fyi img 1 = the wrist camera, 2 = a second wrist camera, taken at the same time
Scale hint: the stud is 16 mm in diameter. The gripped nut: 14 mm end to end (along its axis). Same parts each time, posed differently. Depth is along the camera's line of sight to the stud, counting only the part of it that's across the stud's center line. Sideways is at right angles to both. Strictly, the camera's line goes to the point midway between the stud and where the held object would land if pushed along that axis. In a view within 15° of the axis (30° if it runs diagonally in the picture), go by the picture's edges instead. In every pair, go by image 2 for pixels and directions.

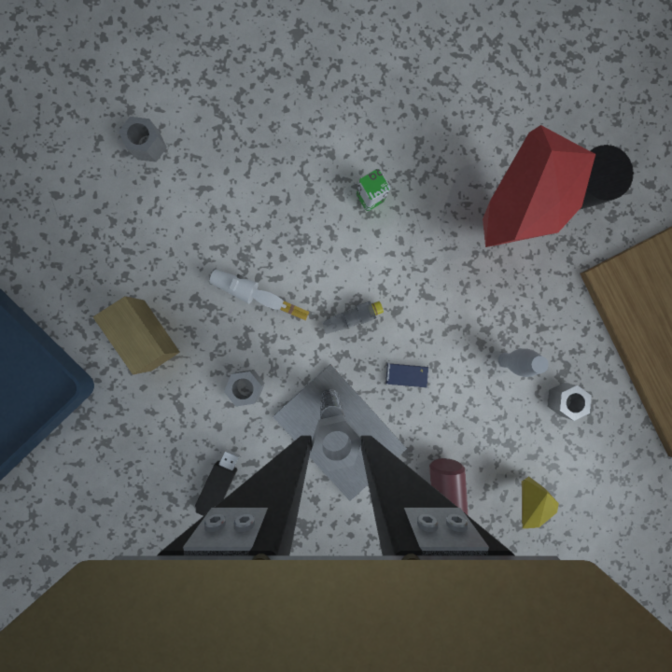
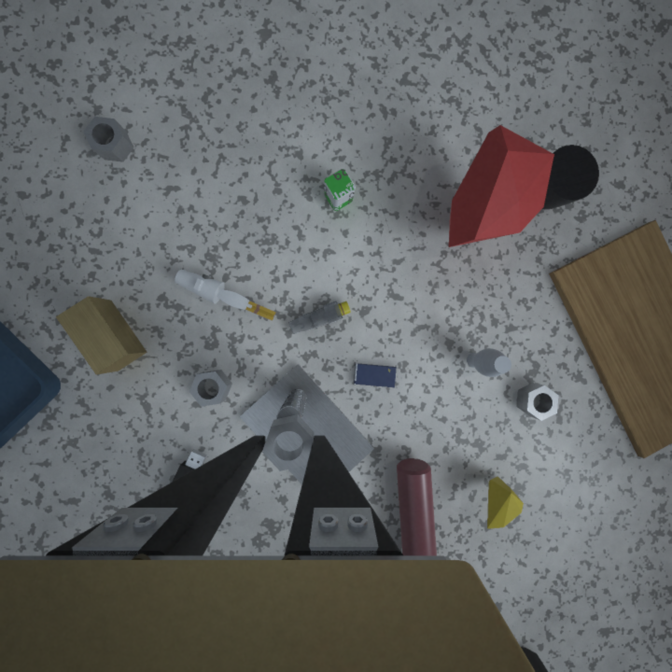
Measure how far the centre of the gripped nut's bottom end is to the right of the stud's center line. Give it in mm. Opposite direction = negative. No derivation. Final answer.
5
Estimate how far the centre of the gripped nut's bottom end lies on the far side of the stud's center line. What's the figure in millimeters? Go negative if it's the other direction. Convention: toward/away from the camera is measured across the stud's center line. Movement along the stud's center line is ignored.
9
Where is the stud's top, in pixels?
(289, 418)

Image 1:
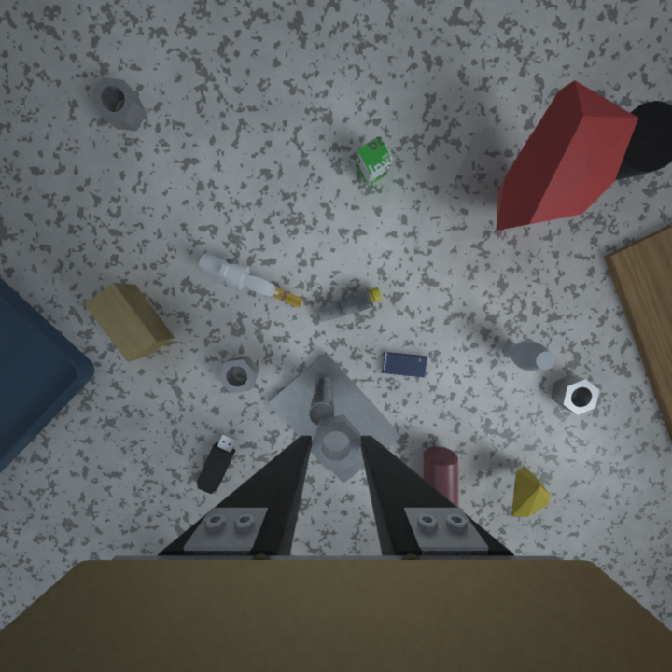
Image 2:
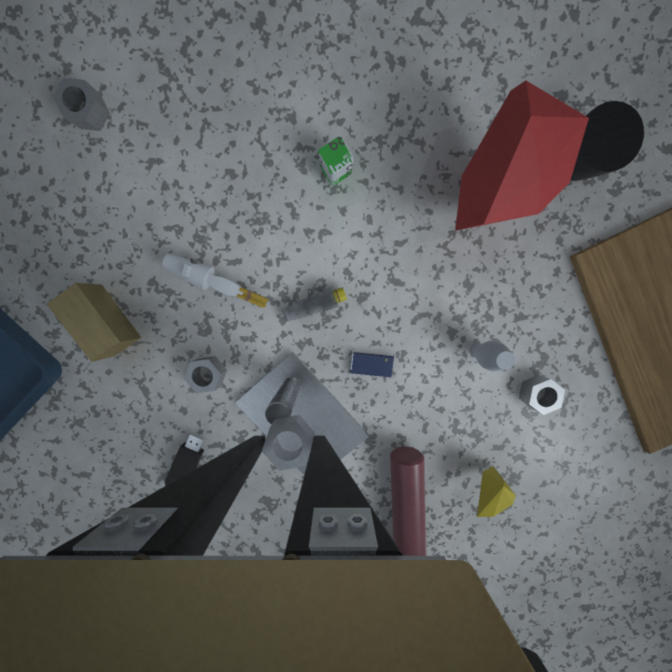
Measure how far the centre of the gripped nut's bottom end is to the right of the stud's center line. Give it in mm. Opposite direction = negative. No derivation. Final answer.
13
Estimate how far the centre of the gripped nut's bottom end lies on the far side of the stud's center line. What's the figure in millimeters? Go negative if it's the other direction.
9
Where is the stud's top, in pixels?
(277, 414)

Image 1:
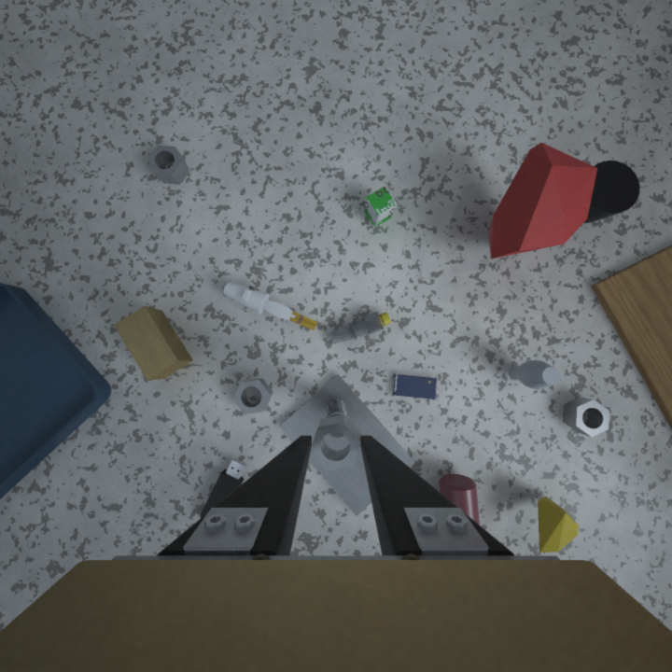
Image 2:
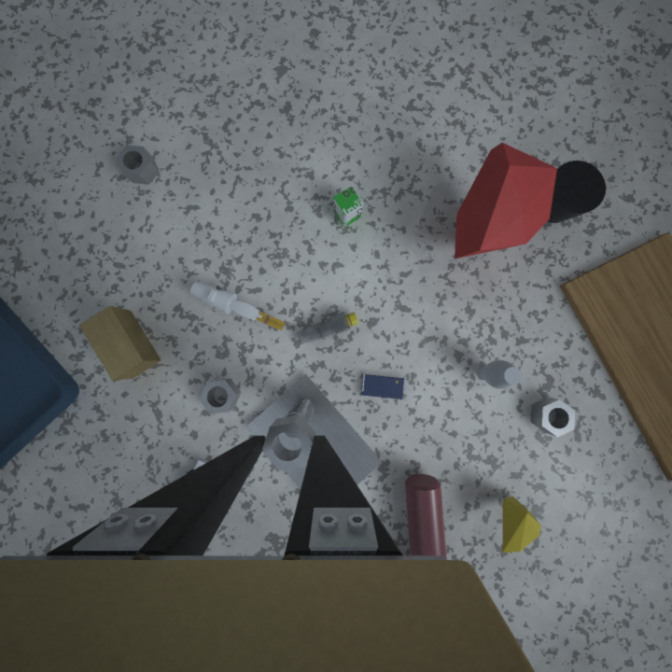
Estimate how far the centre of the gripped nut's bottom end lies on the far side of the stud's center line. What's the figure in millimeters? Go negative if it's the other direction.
6
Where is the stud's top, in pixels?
(294, 425)

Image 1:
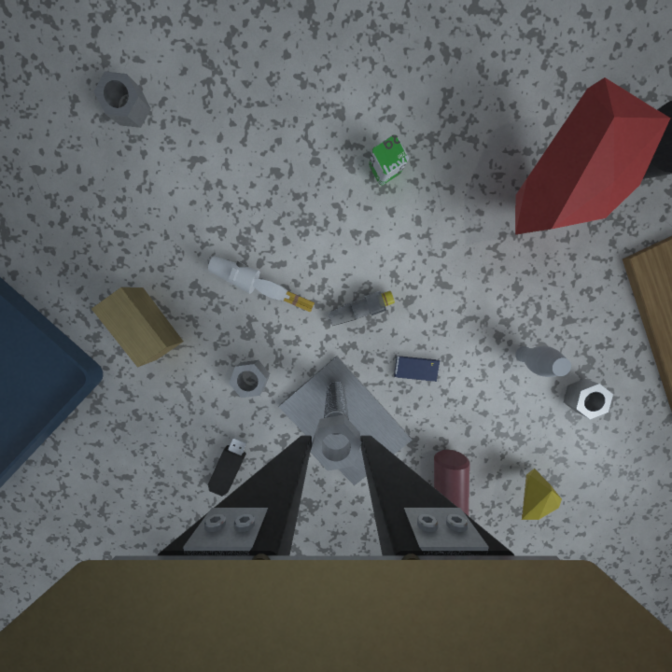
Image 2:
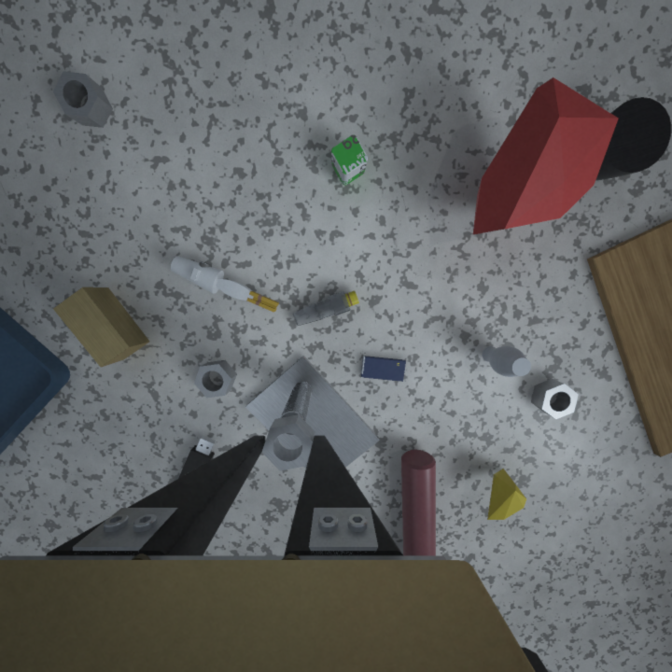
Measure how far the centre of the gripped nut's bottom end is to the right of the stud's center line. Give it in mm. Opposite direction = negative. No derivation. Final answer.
2
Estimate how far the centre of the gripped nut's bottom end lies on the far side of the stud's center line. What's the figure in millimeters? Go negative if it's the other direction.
7
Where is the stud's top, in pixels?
(291, 423)
